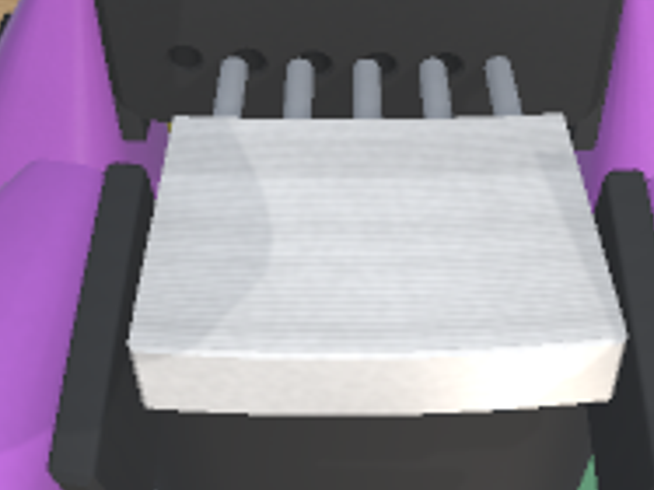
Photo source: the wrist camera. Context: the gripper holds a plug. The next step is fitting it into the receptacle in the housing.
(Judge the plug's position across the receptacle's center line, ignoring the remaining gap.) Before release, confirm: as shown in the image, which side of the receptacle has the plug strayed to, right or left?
Right
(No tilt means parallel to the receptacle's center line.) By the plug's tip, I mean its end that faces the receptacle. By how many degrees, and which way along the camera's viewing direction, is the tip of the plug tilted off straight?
8° away from the camera
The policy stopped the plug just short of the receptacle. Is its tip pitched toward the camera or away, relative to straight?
Its tip is pitched away from the camera.
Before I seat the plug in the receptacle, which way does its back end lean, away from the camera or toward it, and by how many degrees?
Toward the camera, by 8 degrees.
